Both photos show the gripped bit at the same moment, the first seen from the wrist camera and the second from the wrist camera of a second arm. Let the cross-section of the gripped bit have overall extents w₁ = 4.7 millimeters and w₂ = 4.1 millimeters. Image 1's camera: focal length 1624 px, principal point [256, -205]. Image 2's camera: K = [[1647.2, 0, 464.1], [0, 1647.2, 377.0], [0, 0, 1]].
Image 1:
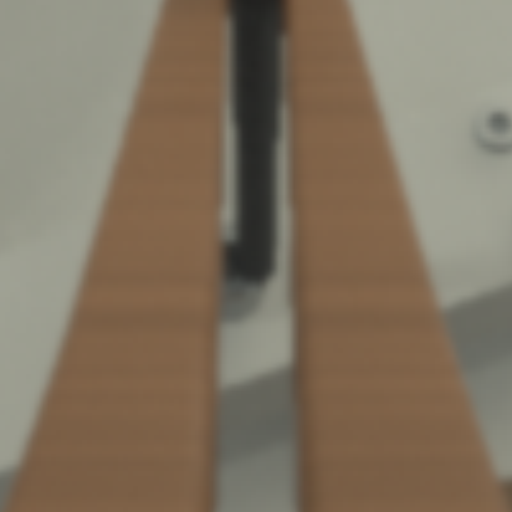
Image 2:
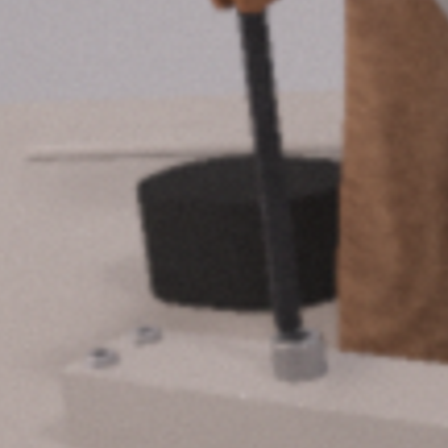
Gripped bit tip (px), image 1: [256, 267]
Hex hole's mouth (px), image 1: [224, 259]
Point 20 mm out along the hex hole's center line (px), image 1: [221, 176]
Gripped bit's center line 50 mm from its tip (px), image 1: [256, 25]
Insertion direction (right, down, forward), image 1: [0.00, 0.64, 0.77]
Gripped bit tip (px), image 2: [289, 329]
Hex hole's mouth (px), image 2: [296, 335]
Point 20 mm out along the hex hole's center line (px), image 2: [283, 220]
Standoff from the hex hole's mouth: 0.1 mm
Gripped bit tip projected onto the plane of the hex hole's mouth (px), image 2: [289, 330]
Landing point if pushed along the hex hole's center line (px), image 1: [256, 268]

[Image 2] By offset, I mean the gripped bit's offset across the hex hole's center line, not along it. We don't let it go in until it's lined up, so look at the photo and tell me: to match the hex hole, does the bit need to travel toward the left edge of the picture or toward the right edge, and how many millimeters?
Toward the right edge, 1.1 mm

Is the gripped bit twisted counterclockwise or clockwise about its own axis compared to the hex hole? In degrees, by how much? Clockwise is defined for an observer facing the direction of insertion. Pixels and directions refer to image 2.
Hard to tell from this view: probably between 26° clockwise and 3° counterclockwise. A closer look or another angle would help.

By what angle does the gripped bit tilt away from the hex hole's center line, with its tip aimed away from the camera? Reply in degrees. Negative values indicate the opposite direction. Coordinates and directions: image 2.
0

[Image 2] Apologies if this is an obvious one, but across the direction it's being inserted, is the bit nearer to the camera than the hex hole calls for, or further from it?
further
